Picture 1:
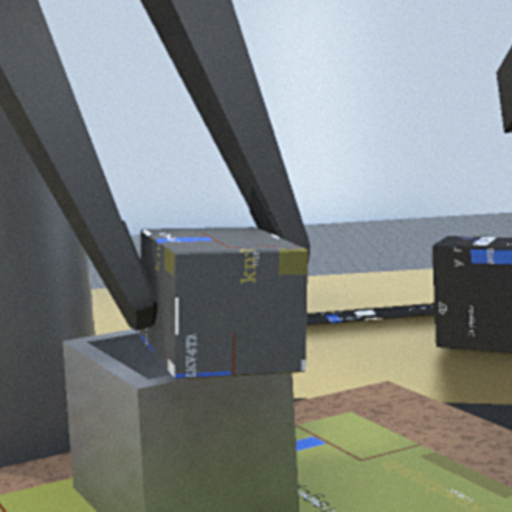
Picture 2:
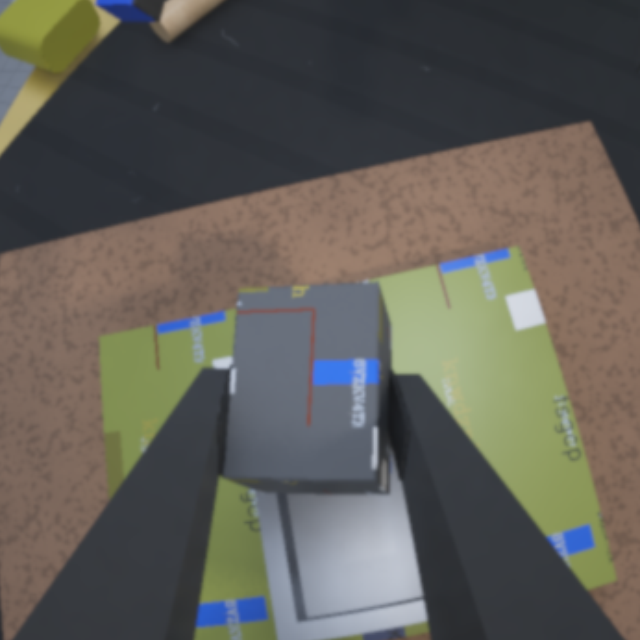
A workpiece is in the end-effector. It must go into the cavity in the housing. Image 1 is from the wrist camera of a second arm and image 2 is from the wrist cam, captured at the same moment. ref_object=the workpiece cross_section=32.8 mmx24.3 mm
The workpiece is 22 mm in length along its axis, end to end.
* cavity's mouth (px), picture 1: (171, 348)
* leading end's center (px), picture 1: (217, 354)
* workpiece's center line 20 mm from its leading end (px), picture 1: (219, 251)
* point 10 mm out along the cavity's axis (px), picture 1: (168, 302)
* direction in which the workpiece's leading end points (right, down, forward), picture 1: [-0.01, 1.00, 0.06]
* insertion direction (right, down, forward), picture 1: [0.06, 0.99, 0.09]
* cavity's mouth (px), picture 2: (349, 524)
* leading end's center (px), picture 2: (328, 409)
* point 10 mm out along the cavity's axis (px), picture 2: (345, 520)
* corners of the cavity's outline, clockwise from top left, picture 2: (269, 450), (398, 425), (434, 597), (297, 622)
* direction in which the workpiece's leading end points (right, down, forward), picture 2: [0.24, 0.45, 0.86]
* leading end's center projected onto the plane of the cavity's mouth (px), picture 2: (330, 414)
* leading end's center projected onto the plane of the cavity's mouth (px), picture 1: (218, 373)
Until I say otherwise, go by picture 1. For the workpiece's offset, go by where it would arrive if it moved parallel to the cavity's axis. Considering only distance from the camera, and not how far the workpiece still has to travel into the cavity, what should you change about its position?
Move it farther from the camera
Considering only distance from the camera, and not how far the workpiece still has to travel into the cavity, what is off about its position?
It is too close to the camera
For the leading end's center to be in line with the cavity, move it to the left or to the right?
left
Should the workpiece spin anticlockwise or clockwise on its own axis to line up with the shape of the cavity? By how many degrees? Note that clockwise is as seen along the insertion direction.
anticlockwise, 12°
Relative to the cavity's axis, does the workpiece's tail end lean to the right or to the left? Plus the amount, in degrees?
right, 4°
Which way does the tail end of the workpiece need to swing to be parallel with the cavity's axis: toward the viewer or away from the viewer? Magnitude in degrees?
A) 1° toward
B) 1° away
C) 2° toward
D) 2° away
C
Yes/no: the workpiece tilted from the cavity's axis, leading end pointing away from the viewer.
no
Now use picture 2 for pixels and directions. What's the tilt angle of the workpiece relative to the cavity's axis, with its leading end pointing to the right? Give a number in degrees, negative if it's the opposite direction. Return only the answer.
5
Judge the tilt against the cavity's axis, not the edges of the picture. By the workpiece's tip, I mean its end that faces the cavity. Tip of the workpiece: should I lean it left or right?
Left.
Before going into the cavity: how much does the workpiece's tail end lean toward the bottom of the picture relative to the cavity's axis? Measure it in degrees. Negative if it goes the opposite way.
1
